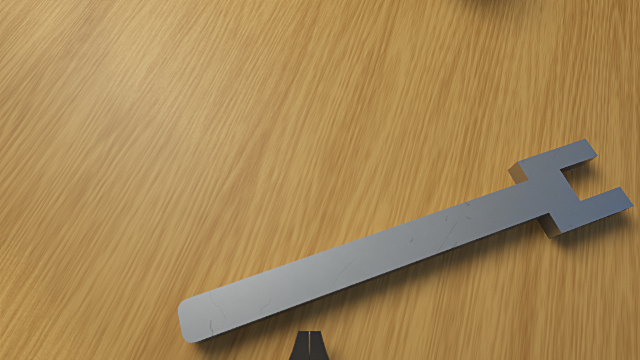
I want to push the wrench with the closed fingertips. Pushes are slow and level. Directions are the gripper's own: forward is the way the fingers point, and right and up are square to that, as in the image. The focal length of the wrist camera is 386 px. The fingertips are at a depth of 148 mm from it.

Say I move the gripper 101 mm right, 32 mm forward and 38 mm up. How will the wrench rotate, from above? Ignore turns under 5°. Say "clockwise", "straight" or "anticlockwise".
straight

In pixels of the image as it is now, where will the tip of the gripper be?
[541, 222]

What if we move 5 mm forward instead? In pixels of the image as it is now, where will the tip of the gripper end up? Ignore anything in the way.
[309, 335]

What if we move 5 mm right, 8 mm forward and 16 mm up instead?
[323, 295]
